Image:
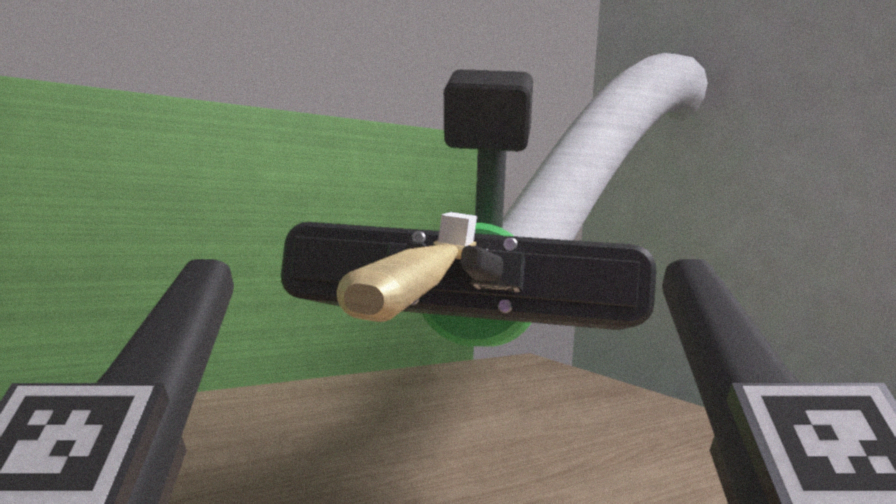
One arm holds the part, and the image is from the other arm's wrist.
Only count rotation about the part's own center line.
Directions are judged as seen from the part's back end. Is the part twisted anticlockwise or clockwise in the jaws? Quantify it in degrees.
anticlockwise, 4.6°
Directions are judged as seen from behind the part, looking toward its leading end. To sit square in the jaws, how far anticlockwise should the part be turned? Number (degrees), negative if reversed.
-4.6
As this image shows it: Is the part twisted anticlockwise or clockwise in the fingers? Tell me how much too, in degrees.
clockwise, 4.6°
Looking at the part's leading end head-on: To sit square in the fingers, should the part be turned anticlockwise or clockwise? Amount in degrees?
anticlockwise, 4.6°
